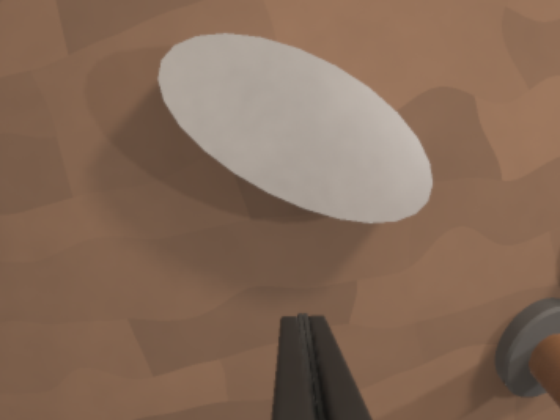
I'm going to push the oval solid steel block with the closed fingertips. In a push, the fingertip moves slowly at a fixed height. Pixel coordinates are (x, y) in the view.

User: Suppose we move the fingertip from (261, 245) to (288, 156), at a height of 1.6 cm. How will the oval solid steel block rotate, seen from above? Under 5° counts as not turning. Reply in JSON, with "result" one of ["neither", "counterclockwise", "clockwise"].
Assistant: {"result": "neither"}

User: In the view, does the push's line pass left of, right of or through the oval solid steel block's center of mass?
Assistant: Through it

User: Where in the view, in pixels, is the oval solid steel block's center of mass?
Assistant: (298, 127)

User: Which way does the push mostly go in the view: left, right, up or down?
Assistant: up
